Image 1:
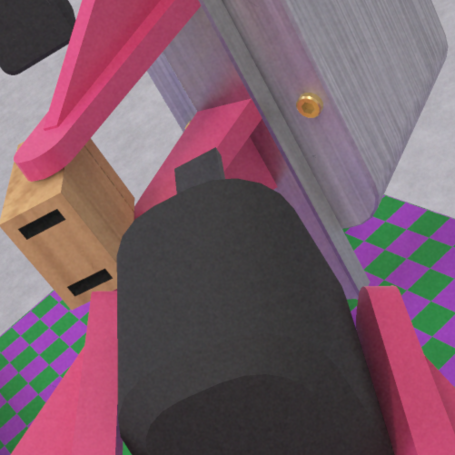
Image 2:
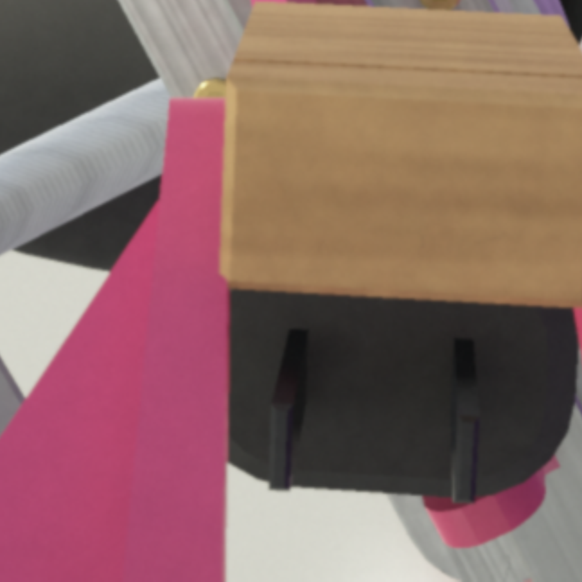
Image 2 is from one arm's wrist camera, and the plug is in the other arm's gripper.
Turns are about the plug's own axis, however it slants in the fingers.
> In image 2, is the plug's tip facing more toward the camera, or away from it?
toward
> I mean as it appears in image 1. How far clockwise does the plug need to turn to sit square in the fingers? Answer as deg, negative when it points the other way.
30
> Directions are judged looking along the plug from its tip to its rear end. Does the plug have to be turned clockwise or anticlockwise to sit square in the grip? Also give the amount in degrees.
30° anticlockwise
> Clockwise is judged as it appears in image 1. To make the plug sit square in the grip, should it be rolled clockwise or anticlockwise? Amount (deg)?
30° clockwise
